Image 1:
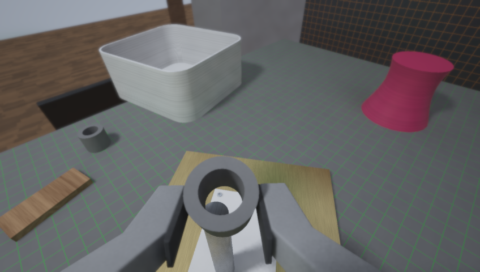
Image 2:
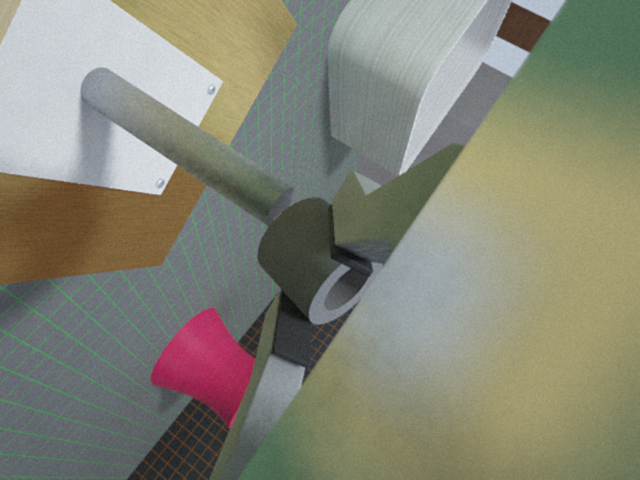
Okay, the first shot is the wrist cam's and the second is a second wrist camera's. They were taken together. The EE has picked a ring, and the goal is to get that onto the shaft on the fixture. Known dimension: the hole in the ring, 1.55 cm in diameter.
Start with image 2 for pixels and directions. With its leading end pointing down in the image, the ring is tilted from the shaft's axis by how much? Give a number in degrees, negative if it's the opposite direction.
-9
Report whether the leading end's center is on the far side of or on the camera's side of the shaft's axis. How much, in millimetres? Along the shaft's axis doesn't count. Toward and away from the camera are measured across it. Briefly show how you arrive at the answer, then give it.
Image 2: leading end at [295, 235], shaft at [280, 207]
Image 1: leading end at [223, 204], shaft at [214, 214]
Let g be the gap along the axis, d the offset away from image 2's camera, and s the offset downward in image 2
s ≈ 4.2 mm
In image 2 it looks 7.4 mm out along the axis: 0.95 g + 0.31 d - 0.01 s = 7.4
In image 1 it looks 4.4 mm across the axis (right is positive): 0.57 d + 0.82 s = 4.4
Solving: g = 7.3 mm, d = 1.7 mm
Answer: 1.7 mm to the far side
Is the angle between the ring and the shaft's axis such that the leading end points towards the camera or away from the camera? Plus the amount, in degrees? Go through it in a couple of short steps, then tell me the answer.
If it were straight, the ring would be seen about 76° from end-on
It's seen about 59° from end-on
Its tail end leans 76 - 59 = 17° towards the camera, so its leading end points away from the camera
Answer: 17° away
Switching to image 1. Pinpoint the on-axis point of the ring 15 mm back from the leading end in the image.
[222, 195]
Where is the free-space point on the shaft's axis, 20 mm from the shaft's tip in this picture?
[209, 186]
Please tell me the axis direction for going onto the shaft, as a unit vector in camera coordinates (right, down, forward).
[0.02, 0.75, 0.66]
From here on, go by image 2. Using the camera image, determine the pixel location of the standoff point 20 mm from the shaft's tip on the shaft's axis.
[341, 247]
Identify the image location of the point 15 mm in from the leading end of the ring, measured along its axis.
[330, 270]
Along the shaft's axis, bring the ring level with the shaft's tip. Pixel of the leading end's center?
[273, 220]
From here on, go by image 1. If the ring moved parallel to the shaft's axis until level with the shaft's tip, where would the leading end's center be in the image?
[225, 213]
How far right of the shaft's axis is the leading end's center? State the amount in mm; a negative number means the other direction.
4.5
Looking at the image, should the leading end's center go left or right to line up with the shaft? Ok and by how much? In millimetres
4.5 mm left
